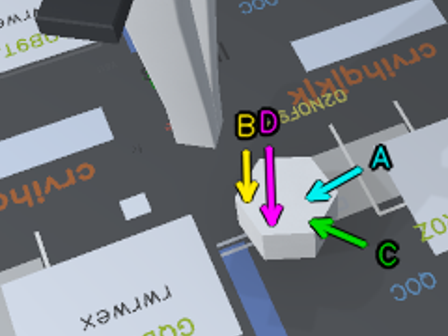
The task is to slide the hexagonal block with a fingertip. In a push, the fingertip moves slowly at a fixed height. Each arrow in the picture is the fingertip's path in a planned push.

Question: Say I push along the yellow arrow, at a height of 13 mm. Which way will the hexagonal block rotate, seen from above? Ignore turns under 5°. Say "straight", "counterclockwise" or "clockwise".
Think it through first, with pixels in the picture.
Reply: The push goes from (246, 152) to (247, 199).
In the picture, it goes mostly down.
The center of mass is at (287, 208).
The push's line passes left of the center of mass.
Pushing down, left of the center of mass, turns it counterclockwise.
Answer: counterclockwise
